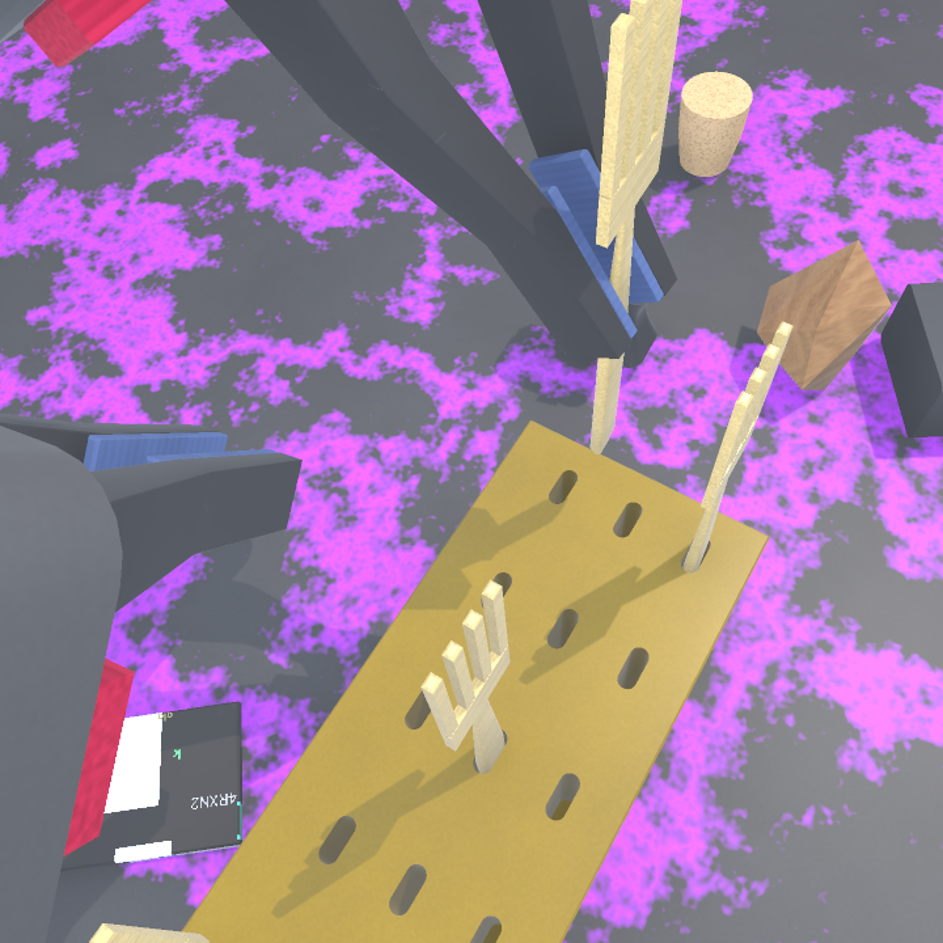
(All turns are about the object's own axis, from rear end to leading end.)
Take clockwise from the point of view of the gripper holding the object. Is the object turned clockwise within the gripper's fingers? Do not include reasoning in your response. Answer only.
No
